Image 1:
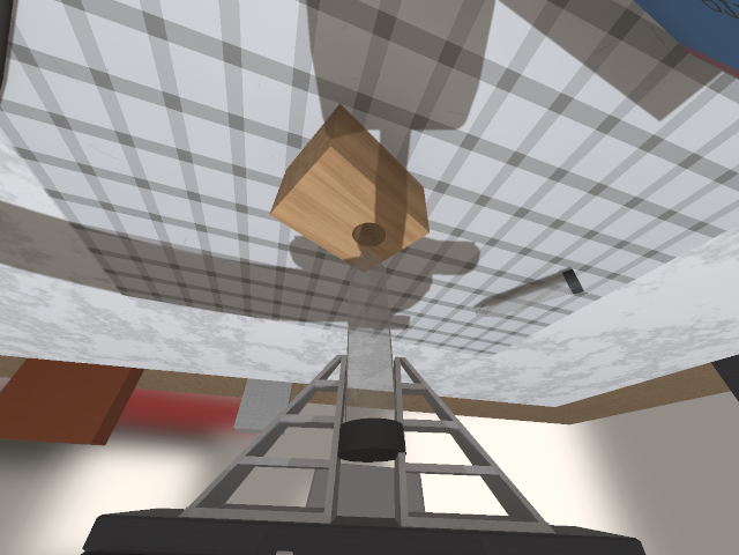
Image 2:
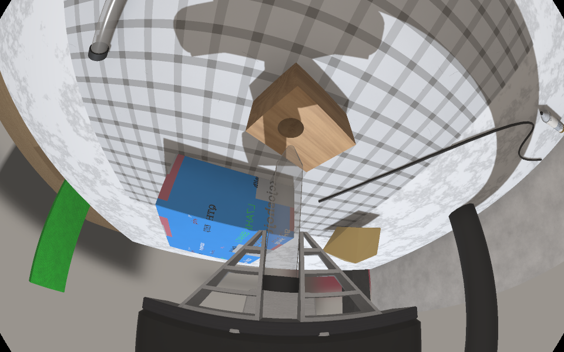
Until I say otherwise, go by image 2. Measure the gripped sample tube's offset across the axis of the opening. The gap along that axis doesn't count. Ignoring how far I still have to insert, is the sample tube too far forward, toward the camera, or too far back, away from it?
It's too far back.
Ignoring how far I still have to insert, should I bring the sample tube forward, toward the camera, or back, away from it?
I should bring it forward.
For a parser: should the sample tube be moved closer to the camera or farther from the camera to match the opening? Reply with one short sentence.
It should be moved closer to the camera.
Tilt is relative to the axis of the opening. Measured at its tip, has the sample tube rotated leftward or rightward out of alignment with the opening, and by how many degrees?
Rightward, 3°
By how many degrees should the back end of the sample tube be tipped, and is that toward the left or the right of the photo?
3°, toward the right.
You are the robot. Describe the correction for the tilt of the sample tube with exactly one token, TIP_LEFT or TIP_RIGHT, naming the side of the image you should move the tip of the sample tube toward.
TIP_LEFT
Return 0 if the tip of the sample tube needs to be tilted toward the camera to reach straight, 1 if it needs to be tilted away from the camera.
1
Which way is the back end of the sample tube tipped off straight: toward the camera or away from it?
The back end is tipped away from the camera.
